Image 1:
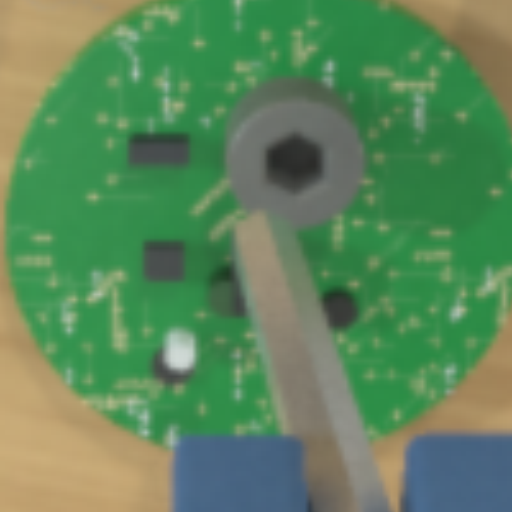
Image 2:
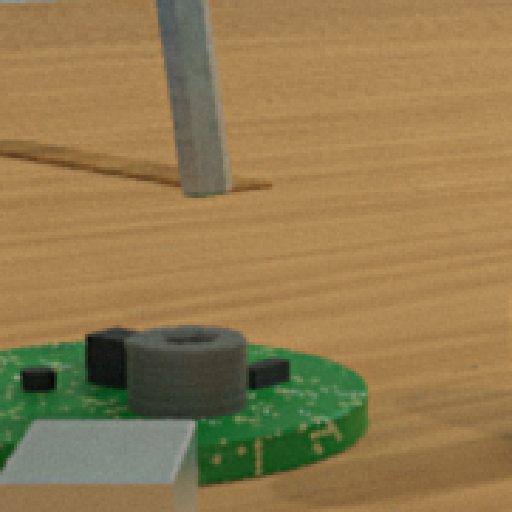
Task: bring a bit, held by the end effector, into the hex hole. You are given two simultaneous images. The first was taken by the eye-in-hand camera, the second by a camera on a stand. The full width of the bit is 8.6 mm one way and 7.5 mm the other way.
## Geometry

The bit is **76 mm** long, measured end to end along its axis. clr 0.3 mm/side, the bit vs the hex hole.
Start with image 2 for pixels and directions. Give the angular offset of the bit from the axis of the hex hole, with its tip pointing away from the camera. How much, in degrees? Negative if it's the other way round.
+1

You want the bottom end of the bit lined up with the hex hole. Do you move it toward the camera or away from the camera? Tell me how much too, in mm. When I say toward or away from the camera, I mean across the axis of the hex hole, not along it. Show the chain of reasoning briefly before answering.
Image 2: tip at [208, 193], hex hole at [186, 337]
Image 1: tip at [261, 237], hex hole at [296, 167]
Let g be the gap along the axis, d the offset away from image 2's camera, and s the offset to the right in image 2
s ≈ 3.9 mm
In image 2 it looks 23.3 mm out along the axis: 0.98 g + 0.21 d = 23.3
In image 1 it looks -6.1 mm across the axis (right is positive): -0.84 d - 0.54 s = -6.1
Solving: g = 22.8 mm, d = 4.8 mm
=> toward, 4.8 mm

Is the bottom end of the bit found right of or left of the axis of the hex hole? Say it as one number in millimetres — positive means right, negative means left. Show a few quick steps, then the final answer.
Tip at [208, 193], hex hole at [186, 337]
Gap along the axis ≈ 22.8 mm
Pushed straight in, it lands at [210, 331]
Its miss has a component of 24.0 px right
Scale that way ≈ 6.15 px/mm
Offset = 24.0 / 6.15 = 3.9 mm
=> +3.9

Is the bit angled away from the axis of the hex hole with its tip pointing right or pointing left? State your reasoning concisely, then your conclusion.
Tip at [208, 193]
20 mm back along its center line: [191, 71]
If it were straight, that would be at [205, 69]
The difference has a component of 14.2 px left
At about 6.27 px/mm, that's 14.2 / 6.27 = 2.3 mm
Its rear end leans asin(2.3 / 20) = 7° that way, so its tip points right
=> right
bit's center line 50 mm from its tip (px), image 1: [333, 468]
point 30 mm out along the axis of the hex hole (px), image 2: [183, 153]
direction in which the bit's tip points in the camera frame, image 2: [0.10, 0.96, 0.26]
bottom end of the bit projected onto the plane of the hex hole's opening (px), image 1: [253, 170]

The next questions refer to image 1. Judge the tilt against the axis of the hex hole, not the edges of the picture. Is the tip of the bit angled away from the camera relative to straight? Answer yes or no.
no

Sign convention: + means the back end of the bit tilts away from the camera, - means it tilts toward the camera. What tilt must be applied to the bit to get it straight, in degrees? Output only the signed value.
-5
